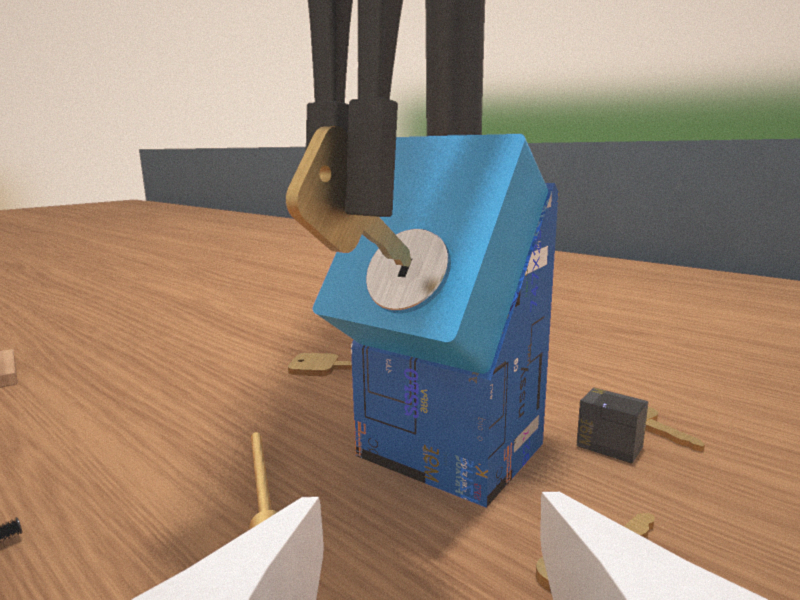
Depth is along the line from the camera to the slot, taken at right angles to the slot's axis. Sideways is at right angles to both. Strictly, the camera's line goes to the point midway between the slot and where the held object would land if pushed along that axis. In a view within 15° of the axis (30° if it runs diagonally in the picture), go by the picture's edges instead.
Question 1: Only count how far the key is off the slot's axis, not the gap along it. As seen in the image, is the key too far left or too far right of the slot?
Too far right
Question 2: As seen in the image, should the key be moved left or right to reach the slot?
Left
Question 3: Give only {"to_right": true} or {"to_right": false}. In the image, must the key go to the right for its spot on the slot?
{"to_right": false}
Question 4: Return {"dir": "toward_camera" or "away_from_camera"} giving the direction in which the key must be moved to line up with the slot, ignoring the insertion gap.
{"dir": "away_from_camera"}
